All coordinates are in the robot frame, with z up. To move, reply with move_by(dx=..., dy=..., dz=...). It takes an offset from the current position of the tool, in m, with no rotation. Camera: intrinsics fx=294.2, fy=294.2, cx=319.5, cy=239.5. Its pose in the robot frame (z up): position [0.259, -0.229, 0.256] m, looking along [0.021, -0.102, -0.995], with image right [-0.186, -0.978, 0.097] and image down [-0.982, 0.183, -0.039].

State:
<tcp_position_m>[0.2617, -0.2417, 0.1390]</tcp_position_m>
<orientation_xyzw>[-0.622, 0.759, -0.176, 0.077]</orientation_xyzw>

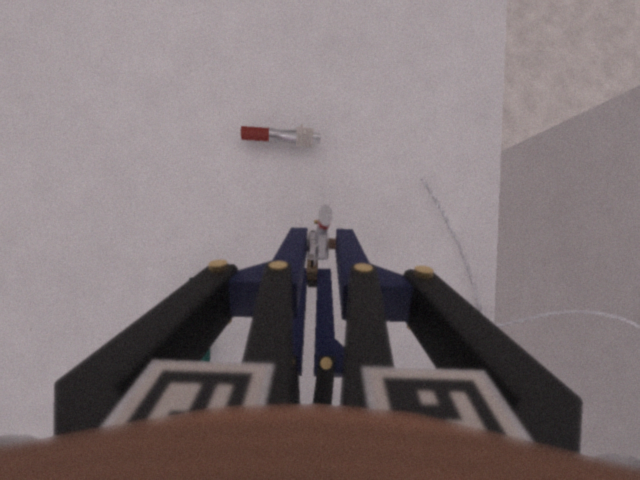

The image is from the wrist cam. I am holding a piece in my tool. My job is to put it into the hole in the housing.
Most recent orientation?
[-0.622, 0.759, -0.176, 0.077]
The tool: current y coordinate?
-0.2417 m
